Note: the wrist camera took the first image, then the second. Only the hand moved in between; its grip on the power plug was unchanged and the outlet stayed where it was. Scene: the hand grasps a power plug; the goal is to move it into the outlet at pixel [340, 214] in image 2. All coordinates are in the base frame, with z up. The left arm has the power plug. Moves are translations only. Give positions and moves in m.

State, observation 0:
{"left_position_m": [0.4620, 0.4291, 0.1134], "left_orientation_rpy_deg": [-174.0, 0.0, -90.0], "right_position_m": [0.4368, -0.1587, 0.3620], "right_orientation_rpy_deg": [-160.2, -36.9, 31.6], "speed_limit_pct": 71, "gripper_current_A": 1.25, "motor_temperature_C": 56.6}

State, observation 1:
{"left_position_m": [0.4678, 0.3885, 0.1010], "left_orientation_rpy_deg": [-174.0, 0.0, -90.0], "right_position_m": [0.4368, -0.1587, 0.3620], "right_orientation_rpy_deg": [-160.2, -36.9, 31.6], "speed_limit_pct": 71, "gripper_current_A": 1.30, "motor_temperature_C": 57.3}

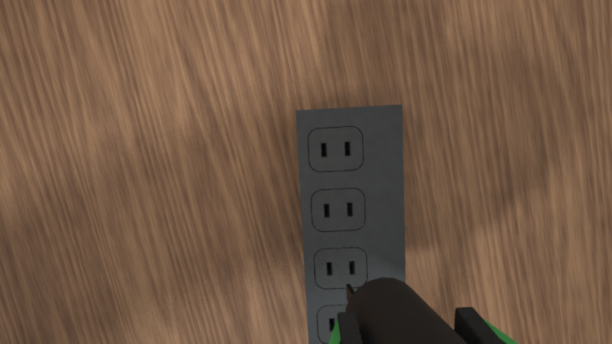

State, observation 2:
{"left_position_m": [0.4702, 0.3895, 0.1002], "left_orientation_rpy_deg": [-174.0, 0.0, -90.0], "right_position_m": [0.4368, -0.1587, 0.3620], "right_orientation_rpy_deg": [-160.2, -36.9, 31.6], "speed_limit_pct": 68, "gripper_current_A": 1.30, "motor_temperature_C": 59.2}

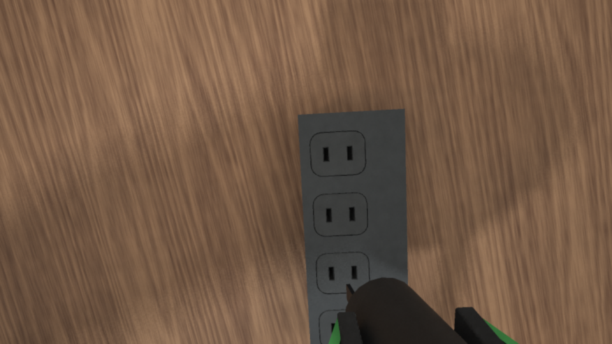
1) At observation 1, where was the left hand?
[0.4678, 0.3885, 0.1010]
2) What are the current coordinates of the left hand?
[0.4702, 0.3895, 0.1002]
